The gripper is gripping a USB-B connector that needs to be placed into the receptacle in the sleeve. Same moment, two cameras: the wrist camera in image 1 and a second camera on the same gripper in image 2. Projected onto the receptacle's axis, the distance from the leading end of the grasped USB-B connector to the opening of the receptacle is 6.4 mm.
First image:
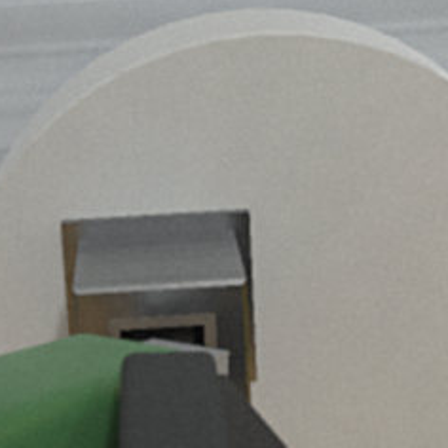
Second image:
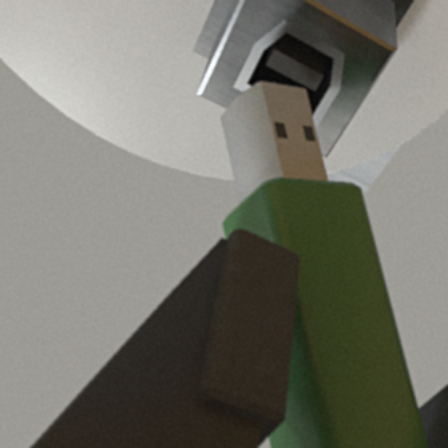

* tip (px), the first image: (189,384)
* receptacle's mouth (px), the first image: (164,363)
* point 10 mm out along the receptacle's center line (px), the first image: (167,420)
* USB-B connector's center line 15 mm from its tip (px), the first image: (110,417)
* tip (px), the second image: (266,101)
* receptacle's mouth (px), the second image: (294,73)
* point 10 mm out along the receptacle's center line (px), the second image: (288,119)
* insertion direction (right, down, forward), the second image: [0.00, -0.73, 0.68]
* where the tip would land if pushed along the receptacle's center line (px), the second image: (271,73)
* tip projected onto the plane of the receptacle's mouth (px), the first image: (185,349)

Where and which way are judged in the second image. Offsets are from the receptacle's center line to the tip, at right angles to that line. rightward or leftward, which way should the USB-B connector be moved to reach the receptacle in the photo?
rightward

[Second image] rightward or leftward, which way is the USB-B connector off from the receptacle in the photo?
leftward

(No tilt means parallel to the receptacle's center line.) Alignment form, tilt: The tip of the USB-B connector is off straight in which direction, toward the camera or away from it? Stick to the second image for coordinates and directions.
The tip is off straight by 29° toward the camera.

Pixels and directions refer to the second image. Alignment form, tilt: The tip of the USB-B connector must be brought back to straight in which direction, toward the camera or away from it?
The tip must be brought back 29° away from the camera.

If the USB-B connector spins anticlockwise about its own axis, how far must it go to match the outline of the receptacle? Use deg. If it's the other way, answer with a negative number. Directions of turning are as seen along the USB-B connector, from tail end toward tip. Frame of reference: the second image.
+2

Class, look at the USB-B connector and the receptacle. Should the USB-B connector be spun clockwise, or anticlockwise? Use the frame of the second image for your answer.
anticlockwise

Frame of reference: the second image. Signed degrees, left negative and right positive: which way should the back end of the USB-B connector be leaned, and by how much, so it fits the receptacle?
-20°

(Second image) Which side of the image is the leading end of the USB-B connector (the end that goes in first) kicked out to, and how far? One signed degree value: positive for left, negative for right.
20°
